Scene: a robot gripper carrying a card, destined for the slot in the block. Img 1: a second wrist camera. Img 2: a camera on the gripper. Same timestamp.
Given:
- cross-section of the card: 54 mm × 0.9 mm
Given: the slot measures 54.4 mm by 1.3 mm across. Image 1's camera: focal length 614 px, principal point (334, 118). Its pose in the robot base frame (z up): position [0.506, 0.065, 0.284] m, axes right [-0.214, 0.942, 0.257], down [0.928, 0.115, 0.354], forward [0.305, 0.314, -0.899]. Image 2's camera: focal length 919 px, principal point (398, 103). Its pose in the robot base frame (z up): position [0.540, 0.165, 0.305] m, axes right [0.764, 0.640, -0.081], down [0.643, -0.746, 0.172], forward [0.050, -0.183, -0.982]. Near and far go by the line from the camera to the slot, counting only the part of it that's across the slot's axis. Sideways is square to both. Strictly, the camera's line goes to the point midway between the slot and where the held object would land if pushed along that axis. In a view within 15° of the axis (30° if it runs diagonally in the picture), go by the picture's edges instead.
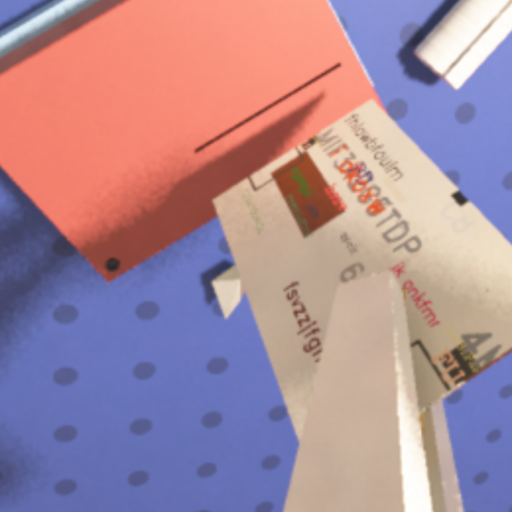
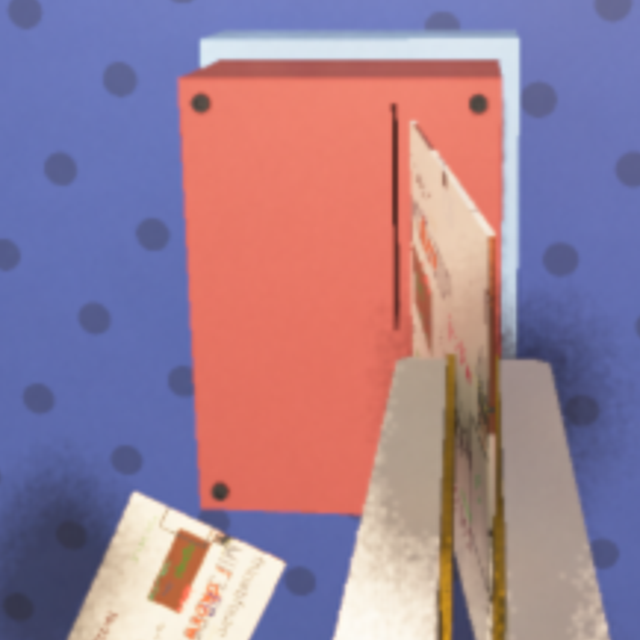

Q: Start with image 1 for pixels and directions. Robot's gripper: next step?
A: Swing the card's back end 3 deg to the left and 9 deg nearer to the camera, pivoting on its leading end. Move the card 1 mm to the left and 6 mm nearer to the camera. Then push it straight in.
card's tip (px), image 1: (293, 149)
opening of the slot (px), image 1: (268, 107)
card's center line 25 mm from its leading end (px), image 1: (323, 198)
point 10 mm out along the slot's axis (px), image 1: (273, 118)
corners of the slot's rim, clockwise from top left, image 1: (195, 148), (337, 63), (339, 67), (198, 151)
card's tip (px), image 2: (413, 250)
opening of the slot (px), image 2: (395, 219)
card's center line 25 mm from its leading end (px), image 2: (427, 290)
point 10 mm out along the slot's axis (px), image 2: (391, 233)
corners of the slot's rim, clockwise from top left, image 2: (391, 108), (397, 108), (399, 326), (394, 326)
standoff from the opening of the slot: 24 mm
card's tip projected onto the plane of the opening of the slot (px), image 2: (420, 216)
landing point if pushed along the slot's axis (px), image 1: (279, 120)
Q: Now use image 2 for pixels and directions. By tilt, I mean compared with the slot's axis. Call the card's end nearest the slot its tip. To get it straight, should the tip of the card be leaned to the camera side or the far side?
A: Lean it 5° to the camera side.
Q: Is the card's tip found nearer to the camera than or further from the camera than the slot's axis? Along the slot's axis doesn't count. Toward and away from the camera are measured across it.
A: nearer
